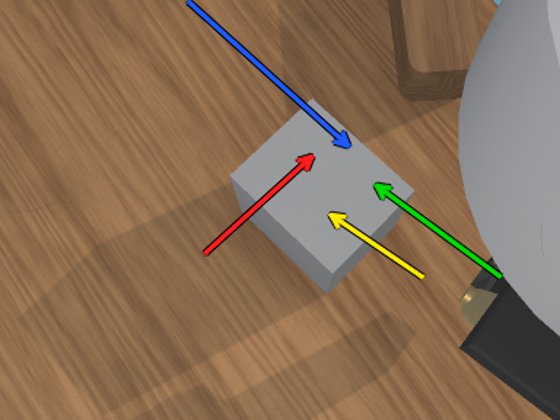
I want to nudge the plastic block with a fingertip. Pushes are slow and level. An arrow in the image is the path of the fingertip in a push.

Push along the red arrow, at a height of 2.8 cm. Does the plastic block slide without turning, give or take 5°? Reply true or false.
false
